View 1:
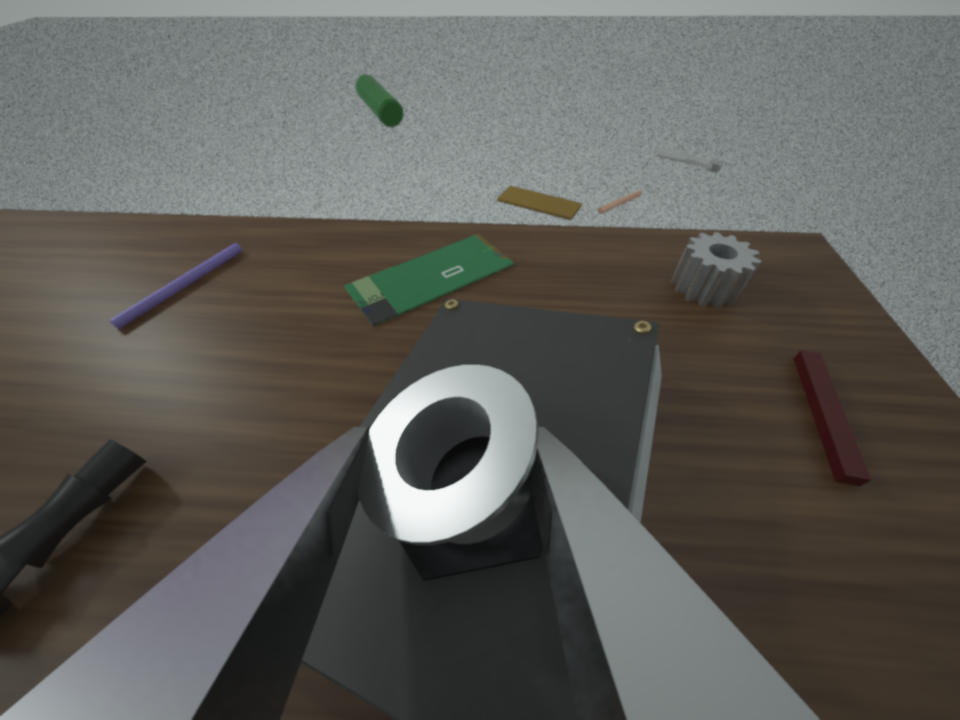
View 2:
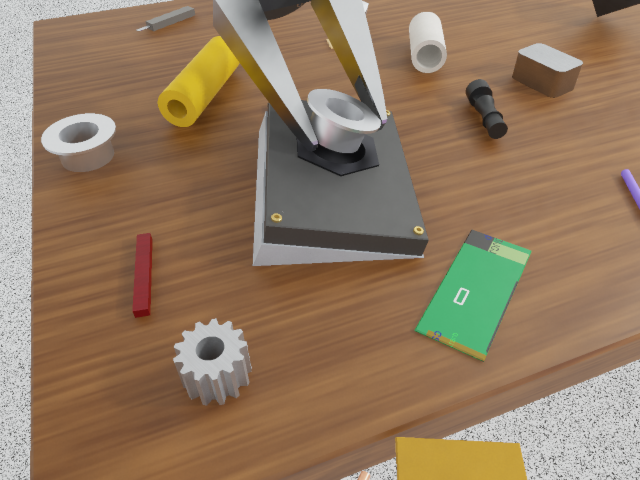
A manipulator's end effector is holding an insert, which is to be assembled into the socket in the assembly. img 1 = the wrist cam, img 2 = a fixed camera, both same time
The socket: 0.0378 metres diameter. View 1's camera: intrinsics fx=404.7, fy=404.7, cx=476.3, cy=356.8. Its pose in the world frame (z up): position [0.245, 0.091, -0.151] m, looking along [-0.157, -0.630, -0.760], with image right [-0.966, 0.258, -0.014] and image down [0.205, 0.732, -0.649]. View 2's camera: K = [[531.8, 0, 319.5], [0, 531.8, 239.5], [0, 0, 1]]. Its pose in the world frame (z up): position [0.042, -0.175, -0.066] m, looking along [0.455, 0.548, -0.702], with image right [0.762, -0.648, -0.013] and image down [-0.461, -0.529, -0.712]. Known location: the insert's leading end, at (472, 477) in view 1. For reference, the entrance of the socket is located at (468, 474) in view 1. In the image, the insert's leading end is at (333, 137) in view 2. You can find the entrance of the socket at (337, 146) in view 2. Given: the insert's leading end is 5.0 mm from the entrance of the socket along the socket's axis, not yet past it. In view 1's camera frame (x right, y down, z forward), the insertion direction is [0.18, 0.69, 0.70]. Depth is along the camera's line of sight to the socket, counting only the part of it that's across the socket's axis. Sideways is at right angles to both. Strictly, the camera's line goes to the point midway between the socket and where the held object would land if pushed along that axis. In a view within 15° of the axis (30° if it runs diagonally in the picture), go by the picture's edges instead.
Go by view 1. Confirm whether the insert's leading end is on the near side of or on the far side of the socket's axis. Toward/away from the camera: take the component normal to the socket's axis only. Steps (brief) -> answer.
View 1: leading end at (472, 477), socket at (468, 474)
View 2: leading end at (333, 137), socket at (337, 146)
Let g be the gap along the axis, d the offset away from view 1's camera, and s the offset to the right in view 1
s ≈ 0.8 mm
In view 1 it looks -1.2 mm out along the axis: 0.51 g + 0.86 d - 0.01 s = -1.2
In view 2 it looks 5.1 mm out along the axis: 0.84 g - 0.31 d - 0.45 s = 5.1
Solving: g = 4.9 mm, d = -4.3 mm
Answer: near side

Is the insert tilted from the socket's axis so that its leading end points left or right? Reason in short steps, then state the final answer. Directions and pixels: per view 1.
Leading end at (472, 477)
20 mm back along its center line: (442, 441)
If it were straight, that would be at (457, 438)
The difference has a component of 15.3 px left
At about 4.05 px/mm, that's 15.3 / 4.05 = 3.8 mm
Its rear end leans asin(3.8 / 20) = 11° that way, so its leading end points right
Answer: right
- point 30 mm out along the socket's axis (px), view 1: (444, 415)
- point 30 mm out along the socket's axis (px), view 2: (346, 105)
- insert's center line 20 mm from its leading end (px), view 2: (344, 109)
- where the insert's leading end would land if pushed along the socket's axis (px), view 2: (331, 143)
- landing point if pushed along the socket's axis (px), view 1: (476, 485)
